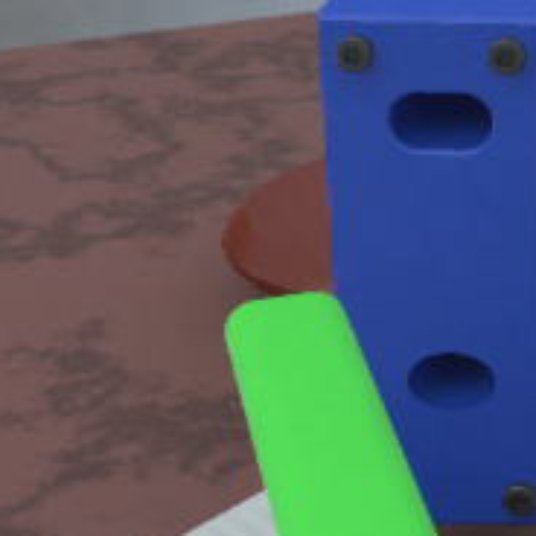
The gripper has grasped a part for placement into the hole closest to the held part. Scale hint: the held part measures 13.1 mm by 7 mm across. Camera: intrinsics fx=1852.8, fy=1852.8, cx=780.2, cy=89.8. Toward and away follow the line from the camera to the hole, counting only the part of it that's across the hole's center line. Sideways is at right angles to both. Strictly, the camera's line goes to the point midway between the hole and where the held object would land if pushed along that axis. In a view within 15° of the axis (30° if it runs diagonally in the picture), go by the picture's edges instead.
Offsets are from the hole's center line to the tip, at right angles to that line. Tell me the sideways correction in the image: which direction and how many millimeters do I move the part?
Right, 5.3 mm
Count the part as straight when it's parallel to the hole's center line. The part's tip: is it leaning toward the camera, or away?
away
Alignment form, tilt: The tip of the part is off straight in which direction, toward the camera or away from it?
The tip is off straight by 12° away from the camera.
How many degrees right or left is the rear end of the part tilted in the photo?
18° right.
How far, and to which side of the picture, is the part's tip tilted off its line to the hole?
18° to the left
